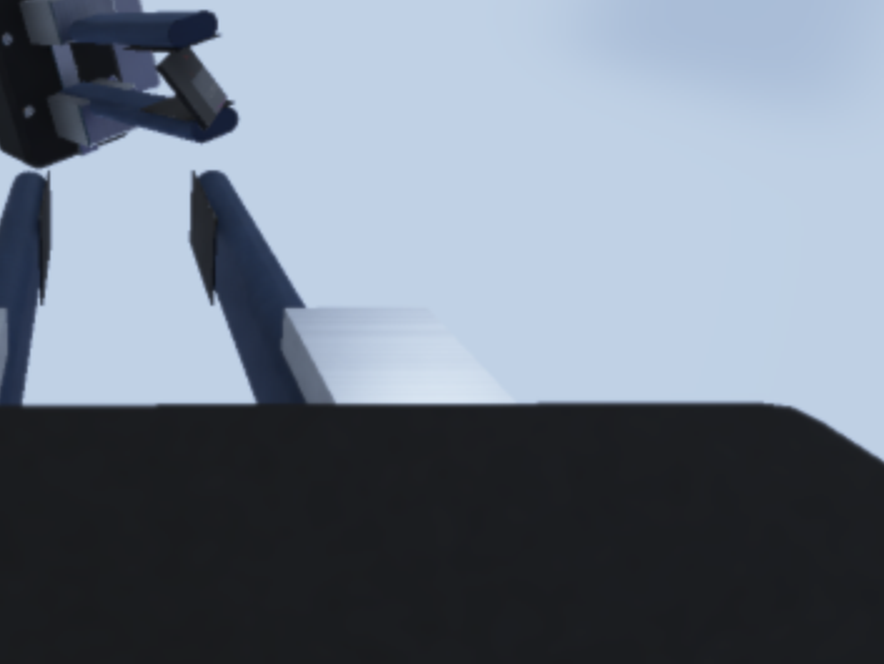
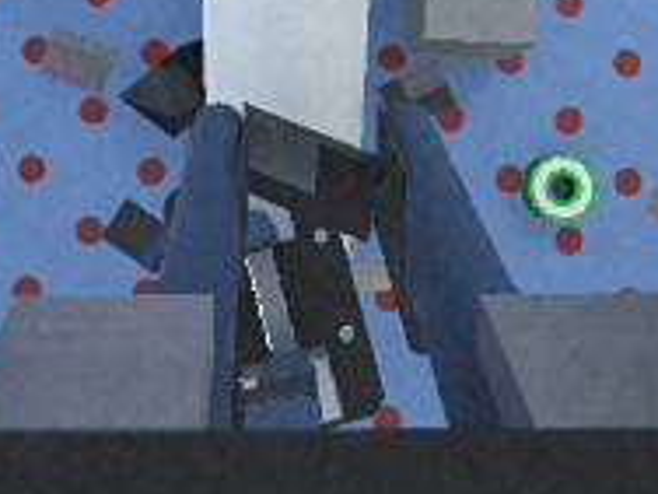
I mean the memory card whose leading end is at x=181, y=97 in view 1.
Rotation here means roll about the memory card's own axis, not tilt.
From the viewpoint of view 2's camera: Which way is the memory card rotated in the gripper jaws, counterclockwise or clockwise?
clockwise

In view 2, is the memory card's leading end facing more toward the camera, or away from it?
away
